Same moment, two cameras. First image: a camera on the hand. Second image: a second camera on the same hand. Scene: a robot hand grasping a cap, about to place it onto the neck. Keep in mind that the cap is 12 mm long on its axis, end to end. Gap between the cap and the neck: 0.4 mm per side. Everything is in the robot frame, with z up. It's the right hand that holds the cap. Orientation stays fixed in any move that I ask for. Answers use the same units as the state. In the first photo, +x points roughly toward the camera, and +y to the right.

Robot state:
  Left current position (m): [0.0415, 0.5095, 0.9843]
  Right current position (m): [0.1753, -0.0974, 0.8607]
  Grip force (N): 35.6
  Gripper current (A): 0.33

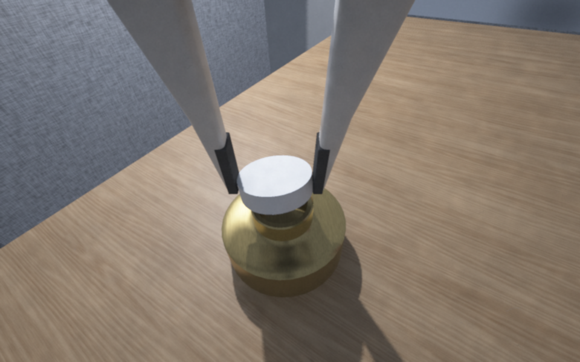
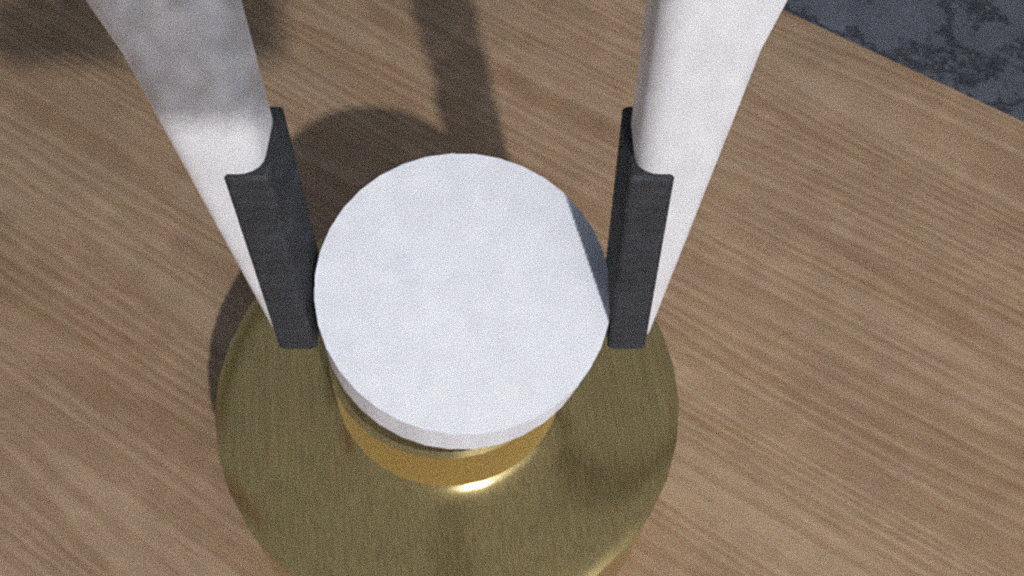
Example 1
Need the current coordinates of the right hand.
[0.1753, -0.0974, 0.8607]
